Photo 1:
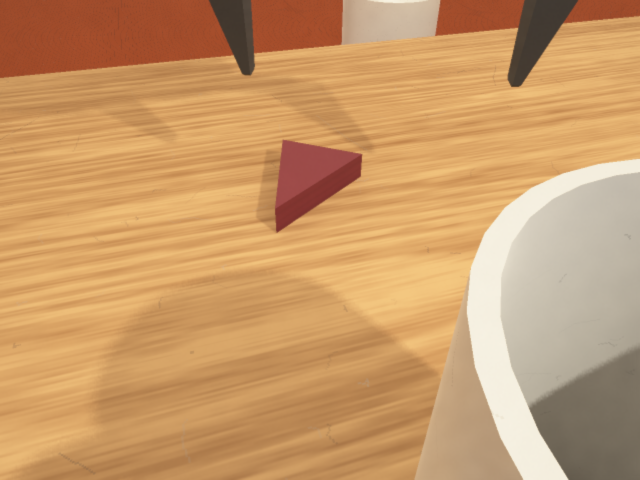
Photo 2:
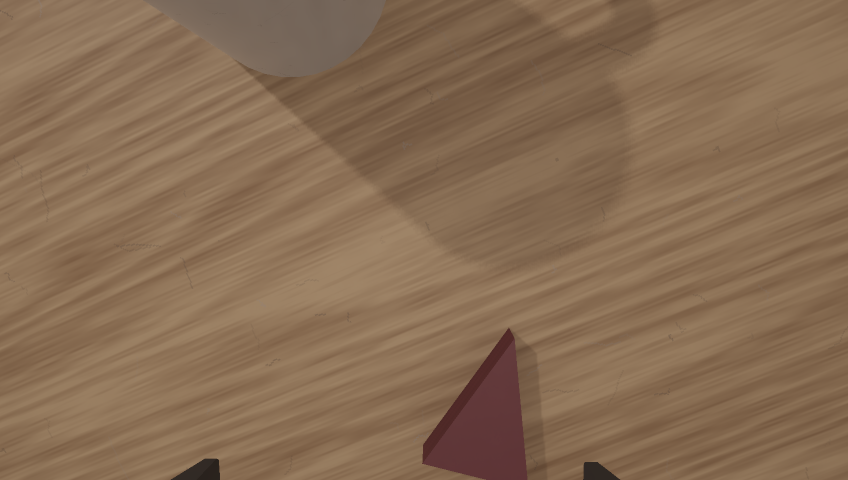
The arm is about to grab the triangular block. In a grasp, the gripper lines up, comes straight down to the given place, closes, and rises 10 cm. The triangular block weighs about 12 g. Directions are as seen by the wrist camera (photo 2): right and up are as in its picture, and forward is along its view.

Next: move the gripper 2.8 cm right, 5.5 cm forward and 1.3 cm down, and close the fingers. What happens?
It's held firmly, and lifts cleanly.
